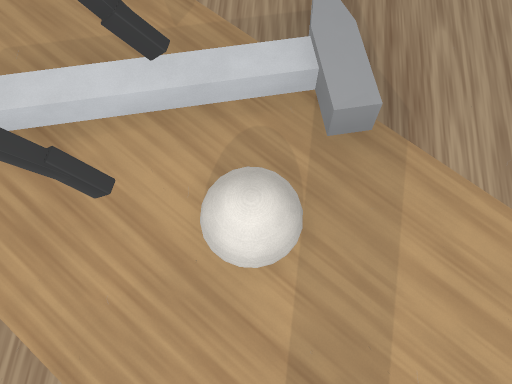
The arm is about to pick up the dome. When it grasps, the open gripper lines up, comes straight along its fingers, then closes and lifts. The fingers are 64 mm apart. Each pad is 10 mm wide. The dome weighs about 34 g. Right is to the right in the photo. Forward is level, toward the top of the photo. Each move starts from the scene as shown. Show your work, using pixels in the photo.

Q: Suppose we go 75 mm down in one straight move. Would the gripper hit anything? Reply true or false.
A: Path of the gripper's tip: [135, 115] to [164, 188]
Height above the table: 90 mm to 15 mm
Nothing is in the way.
Answer: false

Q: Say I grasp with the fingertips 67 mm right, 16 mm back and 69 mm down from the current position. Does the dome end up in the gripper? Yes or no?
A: Open fingertips: [272, 267] and [296, 160]
Their height above the table: 21 mm
Way in: clear.
The fingers overlap it by 18 mm from their tips.
They meet a corner or a slope.
That's too steep for friction to hold.
Answer: No
